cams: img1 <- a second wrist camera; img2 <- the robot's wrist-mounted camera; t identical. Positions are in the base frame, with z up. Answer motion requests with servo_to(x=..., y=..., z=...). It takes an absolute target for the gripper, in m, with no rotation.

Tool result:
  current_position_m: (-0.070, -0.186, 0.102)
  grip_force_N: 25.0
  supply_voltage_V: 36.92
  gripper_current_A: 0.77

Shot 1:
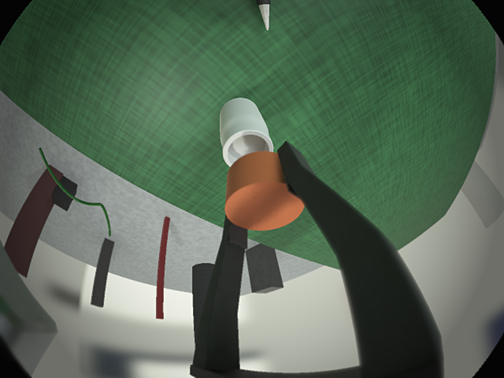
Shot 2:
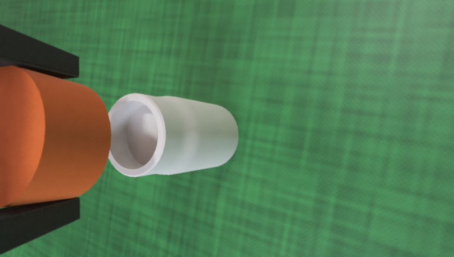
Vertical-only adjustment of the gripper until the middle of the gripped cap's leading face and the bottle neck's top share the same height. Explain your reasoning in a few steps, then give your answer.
Now at (-0.070, -0.186, 0.102)
Move by (0.000, 0.000, -0.026)
x: -0.070 + 0.000 = -0.070
y: -0.186 + 0.000 = -0.186
z: 0.102 - 0.026 = 0.076
Final answer: servo_to(x=-0.070, y=-0.186, z=0.076)
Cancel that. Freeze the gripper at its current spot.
servo_to(x=-0.070, y=-0.186, z=0.102)
